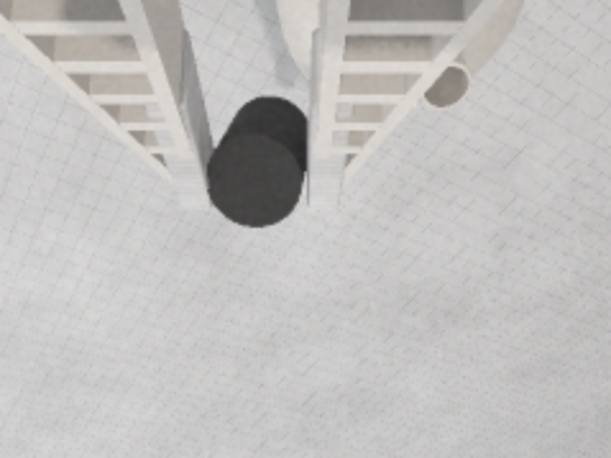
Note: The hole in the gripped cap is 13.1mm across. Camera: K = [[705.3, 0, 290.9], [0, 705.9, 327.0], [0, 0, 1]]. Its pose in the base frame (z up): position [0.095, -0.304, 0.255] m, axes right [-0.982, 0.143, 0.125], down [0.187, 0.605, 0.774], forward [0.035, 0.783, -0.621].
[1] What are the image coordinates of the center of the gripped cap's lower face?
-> (271, 137)
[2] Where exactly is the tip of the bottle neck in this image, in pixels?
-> (446, 87)
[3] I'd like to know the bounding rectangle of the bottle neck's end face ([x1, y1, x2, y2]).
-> [419, 62, 473, 111]
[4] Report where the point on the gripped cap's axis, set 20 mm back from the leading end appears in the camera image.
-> (257, 172)
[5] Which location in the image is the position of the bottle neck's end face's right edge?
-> (473, 77)
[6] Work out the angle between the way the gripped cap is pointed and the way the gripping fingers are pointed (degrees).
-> 46 degrees
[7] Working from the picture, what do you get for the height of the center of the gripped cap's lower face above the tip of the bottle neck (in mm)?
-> 6.4 mm
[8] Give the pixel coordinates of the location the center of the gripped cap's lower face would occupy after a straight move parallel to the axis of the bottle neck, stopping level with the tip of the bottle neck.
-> (267, 118)
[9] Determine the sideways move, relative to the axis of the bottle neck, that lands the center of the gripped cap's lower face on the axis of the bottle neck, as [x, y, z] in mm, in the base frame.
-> [-36.7, 1.1, 0.0]
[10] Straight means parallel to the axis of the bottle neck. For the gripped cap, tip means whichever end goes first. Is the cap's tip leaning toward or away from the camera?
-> It's leaning away from the camera.
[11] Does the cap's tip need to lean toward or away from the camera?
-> It needs to lean toward the camera.
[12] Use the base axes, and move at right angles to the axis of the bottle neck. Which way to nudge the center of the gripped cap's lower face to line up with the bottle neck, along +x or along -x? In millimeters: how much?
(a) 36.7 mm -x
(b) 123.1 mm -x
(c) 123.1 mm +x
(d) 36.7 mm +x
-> a
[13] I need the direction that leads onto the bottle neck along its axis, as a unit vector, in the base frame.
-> [0.00, 0.00, -1.00]
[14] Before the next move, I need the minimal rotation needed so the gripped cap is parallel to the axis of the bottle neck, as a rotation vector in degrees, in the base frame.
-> [-21, -10, 0]
